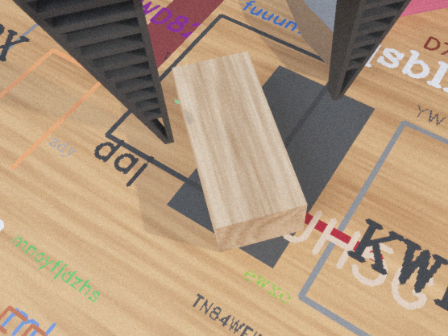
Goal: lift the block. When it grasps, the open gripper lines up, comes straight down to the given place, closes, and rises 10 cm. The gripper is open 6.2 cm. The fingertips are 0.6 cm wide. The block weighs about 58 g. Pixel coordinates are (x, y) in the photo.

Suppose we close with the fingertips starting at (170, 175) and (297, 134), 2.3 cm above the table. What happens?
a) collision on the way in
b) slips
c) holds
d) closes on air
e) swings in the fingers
c
